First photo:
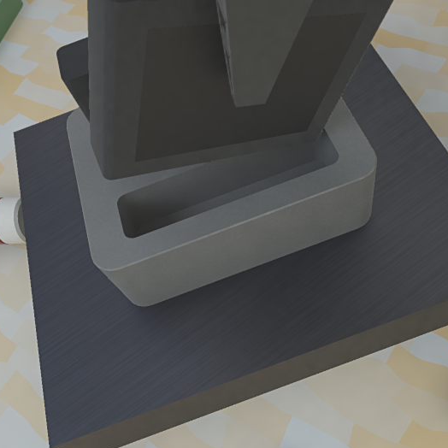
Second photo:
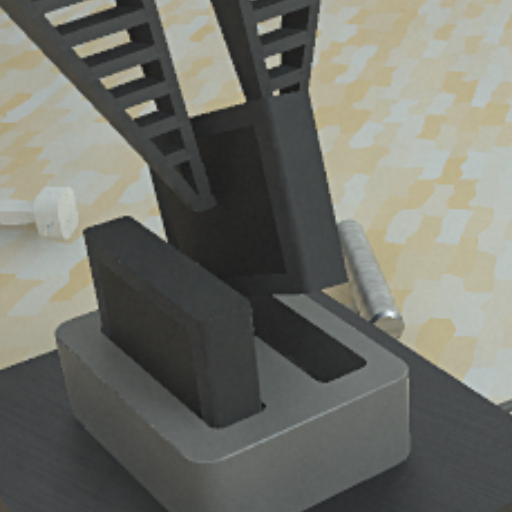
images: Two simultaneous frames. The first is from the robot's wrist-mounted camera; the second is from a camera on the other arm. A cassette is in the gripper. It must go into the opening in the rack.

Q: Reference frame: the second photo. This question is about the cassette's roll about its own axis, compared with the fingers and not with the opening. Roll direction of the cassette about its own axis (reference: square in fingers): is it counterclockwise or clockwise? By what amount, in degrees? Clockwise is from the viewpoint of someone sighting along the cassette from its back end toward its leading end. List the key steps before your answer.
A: Across its leading end, its midline runs from [238, 296] to [281, 284]
Square in the fingers, that would run from [235, 296] to [284, 284]
So it's rolled about 15° counterclockwise
=> Counterclockwise, 15°
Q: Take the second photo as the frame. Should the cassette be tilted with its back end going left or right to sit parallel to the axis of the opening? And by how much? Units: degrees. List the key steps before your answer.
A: Leading end at [260, 290]
30 mm back along its center line: [231, 168]
If it were straight, that would be at [247, 176]
The difference has a component of 15.7 px left
At about 4.28 px/mm, that's 15.7 / 4.28 = 3.7 mm
Its back end leans asin(3.7 / 30) = 7° that way, so its leading end points right
=> Right, 7°
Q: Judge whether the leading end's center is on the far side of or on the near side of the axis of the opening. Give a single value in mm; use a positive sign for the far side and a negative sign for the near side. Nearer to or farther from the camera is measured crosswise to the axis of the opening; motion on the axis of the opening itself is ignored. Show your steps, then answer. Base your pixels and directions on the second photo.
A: The second photo: leading end at [260, 290], opening at [279, 325]
The first photo: leading end at [212, 138], opening at [225, 179]
Let g be the gap along the axis, d the offset away from the second photo's camera, and s the offset to the right in the second photo
s ≈ -3.8 mm
In the second photo it looks 9.0 mm out along the axis: 0.86 g + 0.51 d = 9.0
In the first photo it looks 0.1 mm across the axis (right is positive): 0.88 d - 0.47 s = 0.1
Solving: g = 11.6 mm, d = -1.9 mm
=> -1.9
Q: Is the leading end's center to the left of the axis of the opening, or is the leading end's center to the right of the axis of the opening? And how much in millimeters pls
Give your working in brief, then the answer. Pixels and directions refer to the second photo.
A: Leading end at [260, 290], opening at [279, 325]
Gap along the axis ≈ 11.6 mm
Pushed straight in, it lands at [264, 330]
Its miss has a component of 15.2 px left
Scale that way ≈ 3.97 px/mm
Offset = 15.2 / 3.97 = 3.8 mm
=> Left, 3.8 mm
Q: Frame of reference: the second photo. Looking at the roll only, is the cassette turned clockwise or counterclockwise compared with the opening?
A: Counterclockwise
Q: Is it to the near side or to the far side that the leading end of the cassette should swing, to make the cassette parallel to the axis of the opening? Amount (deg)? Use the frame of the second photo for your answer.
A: Far side, 23°
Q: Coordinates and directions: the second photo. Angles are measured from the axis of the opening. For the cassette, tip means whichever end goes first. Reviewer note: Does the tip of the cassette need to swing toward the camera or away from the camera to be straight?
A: The tip needs to swing 23° away from the camera.
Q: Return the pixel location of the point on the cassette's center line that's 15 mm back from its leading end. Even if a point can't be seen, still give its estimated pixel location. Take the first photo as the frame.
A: [225, 92]
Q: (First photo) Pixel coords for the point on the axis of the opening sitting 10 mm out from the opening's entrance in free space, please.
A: [217, 155]
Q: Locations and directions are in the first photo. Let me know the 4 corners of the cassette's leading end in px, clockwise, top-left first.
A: [88, 137], [299, 104], [320, 140], [104, 181]
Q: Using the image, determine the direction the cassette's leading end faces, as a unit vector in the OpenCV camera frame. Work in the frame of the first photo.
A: [-0.23, 0.49, 0.84]
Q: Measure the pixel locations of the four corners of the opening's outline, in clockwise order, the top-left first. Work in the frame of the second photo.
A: [195, 291], [242, 274], [371, 363], [322, 385]
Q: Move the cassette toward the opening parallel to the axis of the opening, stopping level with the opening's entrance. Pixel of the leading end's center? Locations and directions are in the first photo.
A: [222, 167]
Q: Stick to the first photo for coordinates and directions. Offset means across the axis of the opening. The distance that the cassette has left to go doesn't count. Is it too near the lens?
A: No
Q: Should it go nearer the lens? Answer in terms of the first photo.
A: Yes
